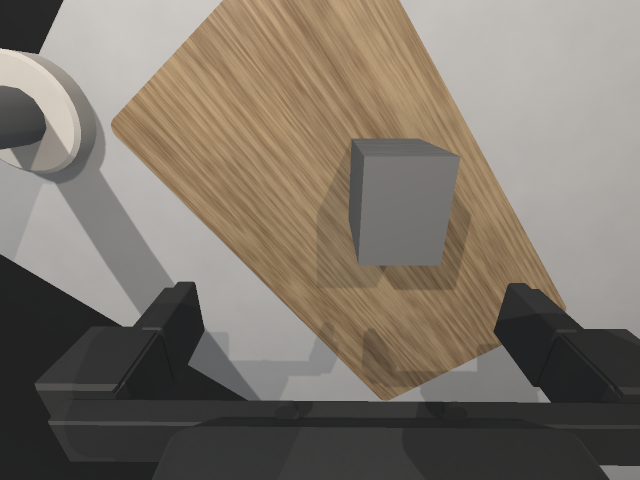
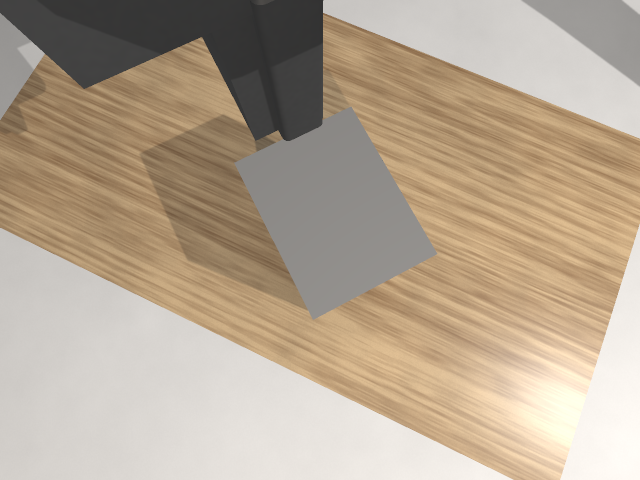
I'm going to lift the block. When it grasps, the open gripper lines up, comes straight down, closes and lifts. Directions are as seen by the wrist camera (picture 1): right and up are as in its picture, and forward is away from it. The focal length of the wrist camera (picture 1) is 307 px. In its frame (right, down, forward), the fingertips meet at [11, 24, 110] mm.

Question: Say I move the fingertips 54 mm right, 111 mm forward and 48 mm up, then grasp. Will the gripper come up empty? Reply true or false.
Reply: false
